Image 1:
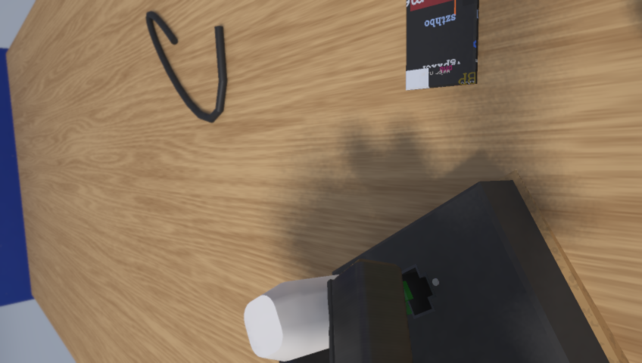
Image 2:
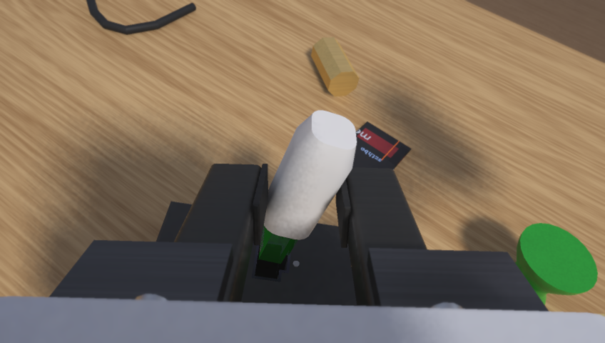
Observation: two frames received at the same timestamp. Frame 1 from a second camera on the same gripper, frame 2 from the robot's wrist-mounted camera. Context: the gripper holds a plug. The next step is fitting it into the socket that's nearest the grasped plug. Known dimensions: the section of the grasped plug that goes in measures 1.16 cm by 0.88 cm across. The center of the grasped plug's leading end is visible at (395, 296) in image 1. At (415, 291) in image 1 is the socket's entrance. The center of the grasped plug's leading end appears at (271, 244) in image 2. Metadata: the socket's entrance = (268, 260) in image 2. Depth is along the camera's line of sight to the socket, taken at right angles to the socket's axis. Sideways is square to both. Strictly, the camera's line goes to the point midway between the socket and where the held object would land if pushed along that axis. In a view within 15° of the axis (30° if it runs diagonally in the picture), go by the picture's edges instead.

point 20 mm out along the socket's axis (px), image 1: (364, 304)
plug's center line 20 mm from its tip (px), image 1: (349, 306)
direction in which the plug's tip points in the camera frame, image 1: [0.68, 0.07, 0.73]
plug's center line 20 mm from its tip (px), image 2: (292, 204)
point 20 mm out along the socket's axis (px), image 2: (276, 220)
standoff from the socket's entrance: 8.3 mm
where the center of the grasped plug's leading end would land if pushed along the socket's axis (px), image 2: (268, 260)
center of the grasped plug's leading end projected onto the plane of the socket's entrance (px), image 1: (414, 291)
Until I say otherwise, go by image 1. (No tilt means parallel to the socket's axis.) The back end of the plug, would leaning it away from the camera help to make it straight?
Yes
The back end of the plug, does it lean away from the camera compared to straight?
No
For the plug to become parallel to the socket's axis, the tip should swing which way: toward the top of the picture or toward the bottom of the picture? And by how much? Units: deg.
1 degree up
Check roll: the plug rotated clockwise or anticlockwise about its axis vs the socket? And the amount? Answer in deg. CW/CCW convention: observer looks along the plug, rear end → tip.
2 degrees anticlockwise
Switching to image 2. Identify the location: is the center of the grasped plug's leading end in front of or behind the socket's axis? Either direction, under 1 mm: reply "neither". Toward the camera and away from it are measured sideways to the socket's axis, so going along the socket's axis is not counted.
neither
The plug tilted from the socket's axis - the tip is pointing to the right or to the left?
left
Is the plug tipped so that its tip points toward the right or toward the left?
Its tip points toward the left.
